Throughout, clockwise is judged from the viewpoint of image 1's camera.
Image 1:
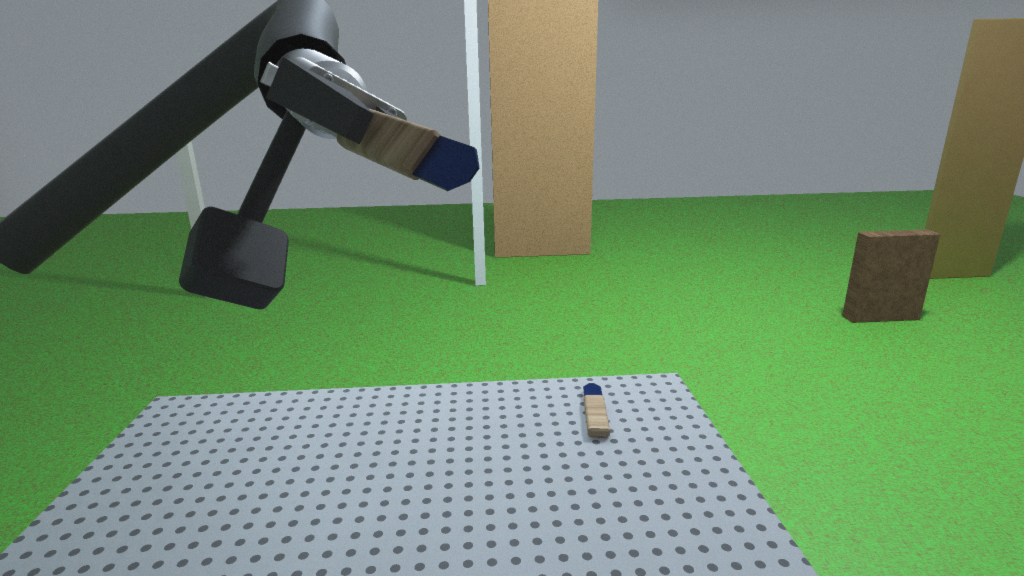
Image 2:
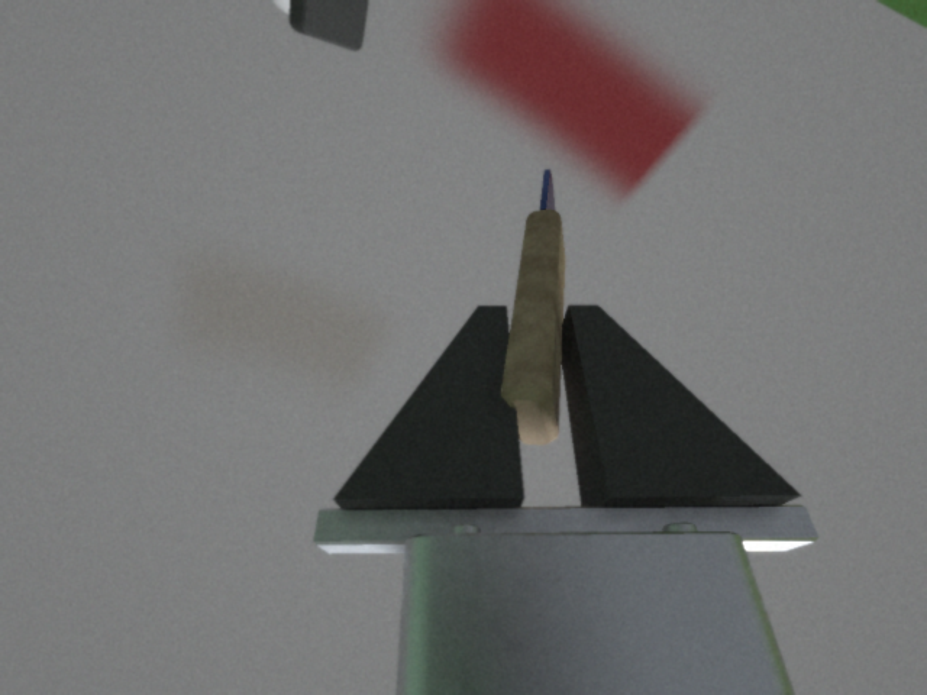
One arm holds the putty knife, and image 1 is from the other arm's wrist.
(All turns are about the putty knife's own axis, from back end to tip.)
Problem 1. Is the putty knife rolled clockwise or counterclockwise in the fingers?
clockwise
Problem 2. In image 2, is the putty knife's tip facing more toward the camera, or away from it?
away
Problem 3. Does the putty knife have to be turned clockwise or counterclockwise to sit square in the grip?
counterclockwise
